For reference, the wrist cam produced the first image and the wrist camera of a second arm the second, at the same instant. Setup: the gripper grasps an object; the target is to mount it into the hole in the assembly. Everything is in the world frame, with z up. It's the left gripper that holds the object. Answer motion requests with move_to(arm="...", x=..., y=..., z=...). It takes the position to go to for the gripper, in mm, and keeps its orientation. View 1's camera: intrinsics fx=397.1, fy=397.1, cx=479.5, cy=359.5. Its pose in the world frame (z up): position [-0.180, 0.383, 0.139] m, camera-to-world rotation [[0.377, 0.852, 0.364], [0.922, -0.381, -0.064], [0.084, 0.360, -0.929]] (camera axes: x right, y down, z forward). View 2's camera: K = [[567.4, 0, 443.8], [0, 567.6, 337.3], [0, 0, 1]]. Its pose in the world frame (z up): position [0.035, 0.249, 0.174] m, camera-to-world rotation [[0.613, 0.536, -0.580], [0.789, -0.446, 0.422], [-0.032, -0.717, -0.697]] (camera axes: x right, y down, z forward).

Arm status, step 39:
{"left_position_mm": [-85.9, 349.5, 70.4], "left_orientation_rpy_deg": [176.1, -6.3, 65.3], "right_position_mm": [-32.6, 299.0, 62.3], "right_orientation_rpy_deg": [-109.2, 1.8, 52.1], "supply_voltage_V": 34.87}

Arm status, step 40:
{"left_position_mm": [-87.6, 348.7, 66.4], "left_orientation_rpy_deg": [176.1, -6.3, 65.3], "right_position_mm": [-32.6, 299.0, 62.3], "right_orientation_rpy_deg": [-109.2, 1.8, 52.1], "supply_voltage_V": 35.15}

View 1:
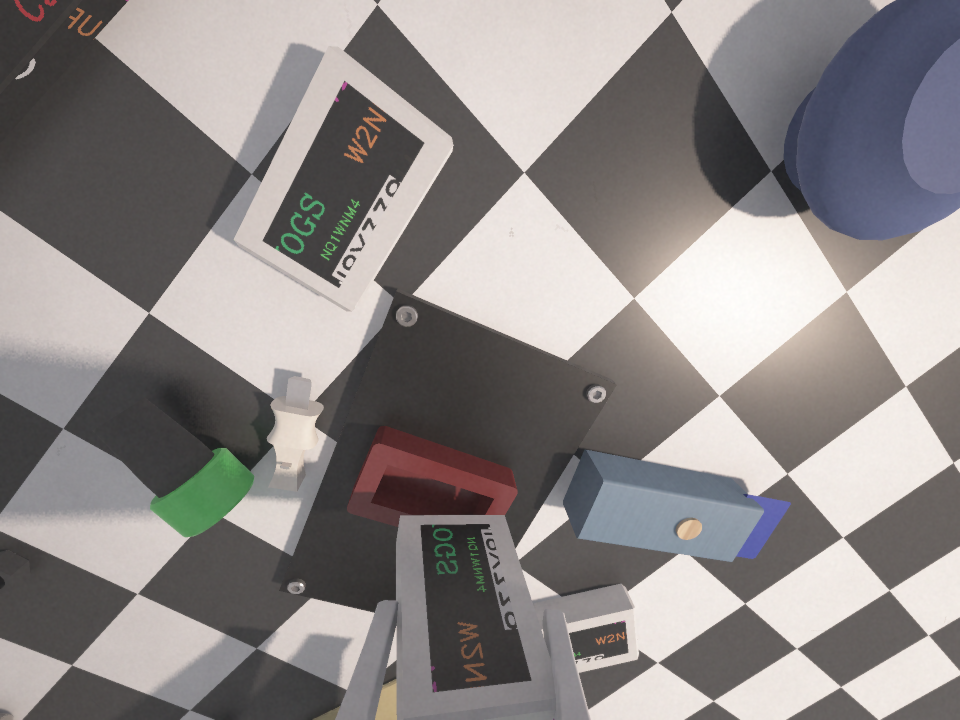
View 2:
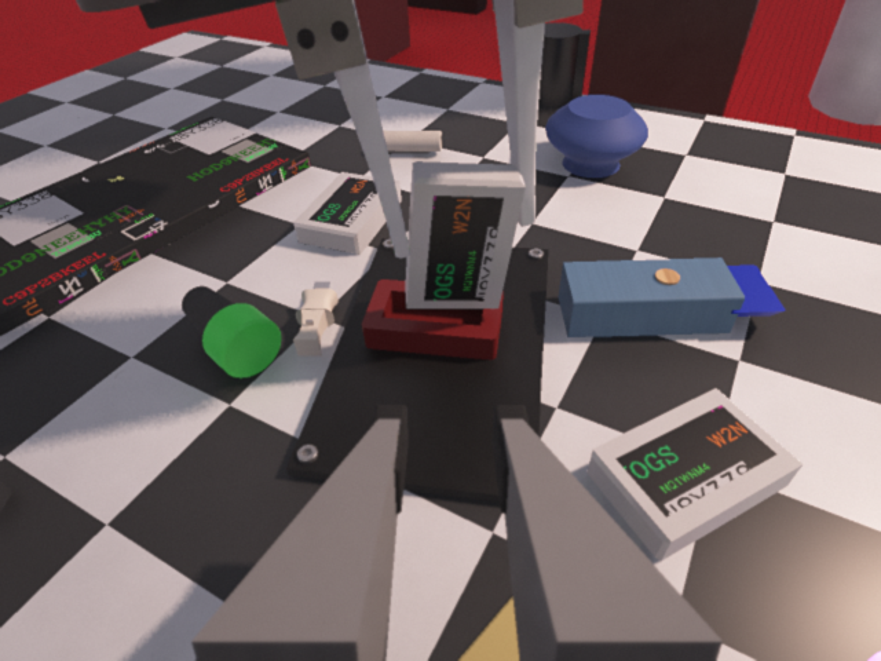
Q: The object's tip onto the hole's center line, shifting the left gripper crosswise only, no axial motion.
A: move_to(arm="left", x=-94.2, y=345.6, z=66.4)
